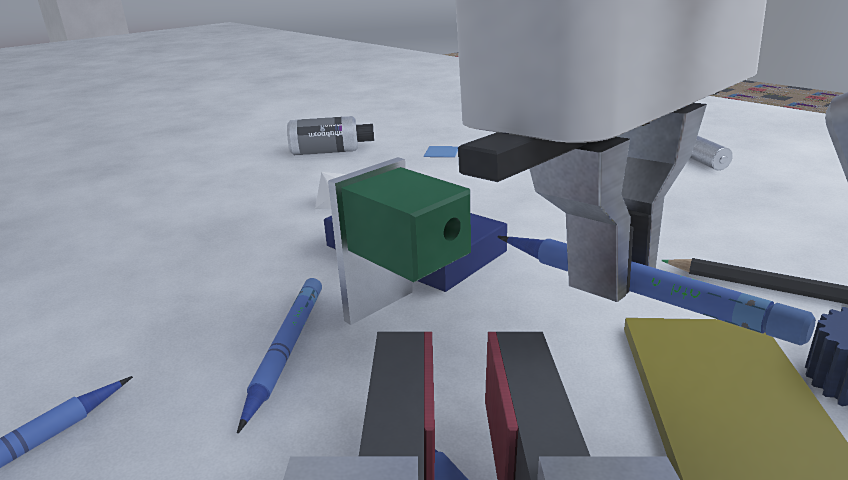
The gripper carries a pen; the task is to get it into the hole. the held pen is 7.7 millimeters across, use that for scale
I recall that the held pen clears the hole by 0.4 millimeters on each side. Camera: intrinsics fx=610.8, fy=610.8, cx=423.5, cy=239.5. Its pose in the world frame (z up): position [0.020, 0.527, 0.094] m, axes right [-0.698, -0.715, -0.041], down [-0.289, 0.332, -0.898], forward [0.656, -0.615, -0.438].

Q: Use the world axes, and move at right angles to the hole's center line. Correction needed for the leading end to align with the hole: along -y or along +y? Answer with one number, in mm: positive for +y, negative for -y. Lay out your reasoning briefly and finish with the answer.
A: Move toward the bottom of the picture ≈ 3.0 mm, along [0.00, 0.54, -0.84]
Move to the far side ≈ 2.1 mm, along [0.00, -0.84, -0.54]
y: 3.0 × 0.54 + 2.1 × -0.84 = -0.1 mm
Answer: -0.1
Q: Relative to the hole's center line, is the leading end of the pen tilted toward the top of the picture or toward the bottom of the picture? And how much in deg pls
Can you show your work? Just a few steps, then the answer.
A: Leading end at (498, 236)
50 mm back along its center line: (649, 282)
If it were straight, that would be at (648, 291)
The difference has a component of 9.5 px toward the top of the picture
At about 3.9 px/mm, that's 9.5 / 3.9 = 2.4 mm
Its rear end leans asin(2.4 / 50) = 3° that way, so its leading end points toward the bottom of the picture
Answer: down, 3°
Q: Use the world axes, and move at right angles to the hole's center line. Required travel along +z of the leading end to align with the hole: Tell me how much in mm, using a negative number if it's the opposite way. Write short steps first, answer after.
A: Move toward the bottom of the picture ≈ 3.0 mm, along [0.00, 0.54, -0.84]
Move to the far side ≈ 2.1 mm, along [0.00, -0.84, -0.54]
z: 3.0 × -0.84 + 2.1 × -0.54 = -3.7 mm
Answer: -3.7
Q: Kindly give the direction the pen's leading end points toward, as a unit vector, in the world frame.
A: [1.00, 0.00, -0.06]
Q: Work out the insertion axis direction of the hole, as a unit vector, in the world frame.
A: [1.00, 0.00, 0.00]
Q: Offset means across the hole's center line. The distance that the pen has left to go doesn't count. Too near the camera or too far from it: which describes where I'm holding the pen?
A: Too near the camera.
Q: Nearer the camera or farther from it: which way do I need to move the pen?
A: Farther from it.
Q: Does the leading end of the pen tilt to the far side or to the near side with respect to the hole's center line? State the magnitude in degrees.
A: far side, 2°
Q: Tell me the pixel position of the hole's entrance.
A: (452, 229)
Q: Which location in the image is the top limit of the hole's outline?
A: (456, 217)
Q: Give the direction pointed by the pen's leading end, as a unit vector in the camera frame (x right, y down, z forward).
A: [-0.69, -0.24, 0.68]
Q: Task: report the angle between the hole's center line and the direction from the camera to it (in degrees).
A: 51°
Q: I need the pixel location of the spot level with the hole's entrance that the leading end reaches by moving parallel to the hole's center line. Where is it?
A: (451, 219)
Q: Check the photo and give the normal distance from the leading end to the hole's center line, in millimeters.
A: 3.6 mm
